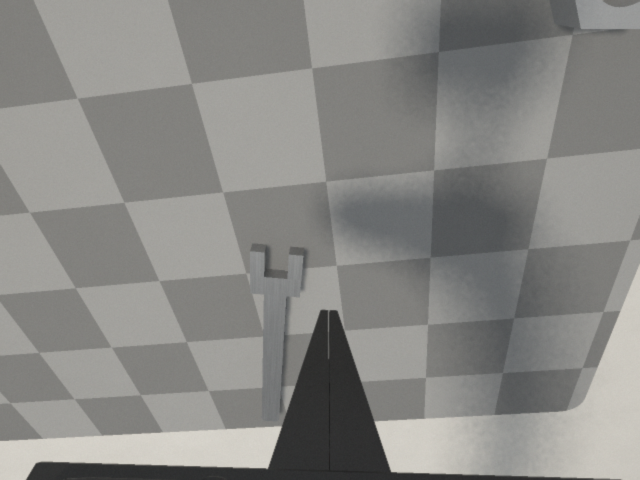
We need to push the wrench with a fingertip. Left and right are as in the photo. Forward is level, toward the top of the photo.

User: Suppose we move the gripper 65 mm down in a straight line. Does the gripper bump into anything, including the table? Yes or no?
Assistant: No
